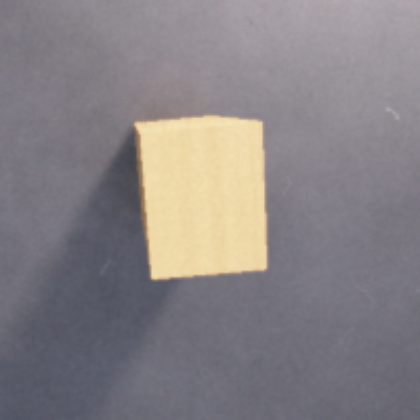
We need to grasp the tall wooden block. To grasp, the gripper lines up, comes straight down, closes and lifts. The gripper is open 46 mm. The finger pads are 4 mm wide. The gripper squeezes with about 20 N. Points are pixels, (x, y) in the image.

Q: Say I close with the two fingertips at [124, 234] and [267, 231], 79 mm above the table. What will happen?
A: It's held firmly, and lifts cleanly.
